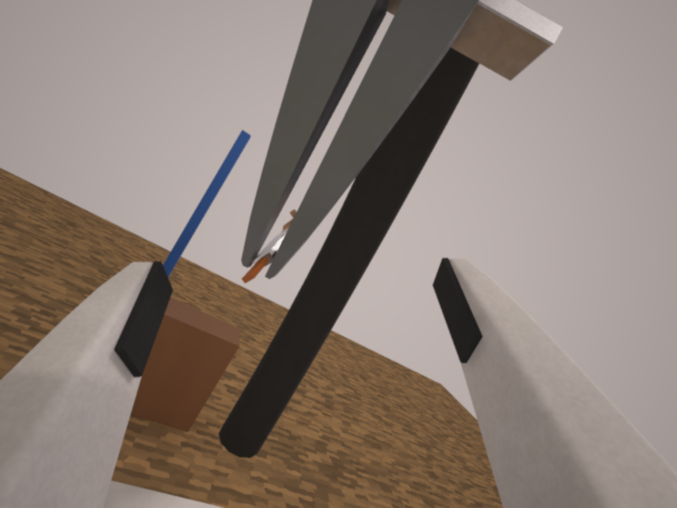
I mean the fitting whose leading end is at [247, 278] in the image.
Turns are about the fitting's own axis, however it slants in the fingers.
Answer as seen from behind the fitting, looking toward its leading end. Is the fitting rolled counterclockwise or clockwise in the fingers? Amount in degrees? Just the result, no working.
counterclockwise, 30°
